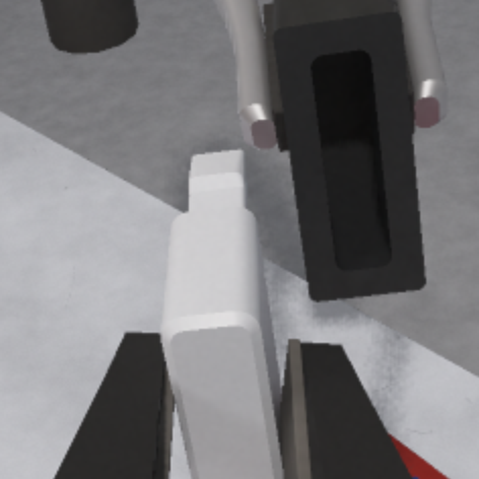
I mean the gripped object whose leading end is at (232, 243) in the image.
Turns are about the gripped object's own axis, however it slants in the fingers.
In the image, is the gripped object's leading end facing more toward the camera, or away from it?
away
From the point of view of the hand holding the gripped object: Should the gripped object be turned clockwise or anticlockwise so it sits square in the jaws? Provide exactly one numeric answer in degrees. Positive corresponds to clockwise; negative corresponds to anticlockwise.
+12
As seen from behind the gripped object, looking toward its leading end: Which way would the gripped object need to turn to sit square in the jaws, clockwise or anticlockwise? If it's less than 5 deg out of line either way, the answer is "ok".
clockwise
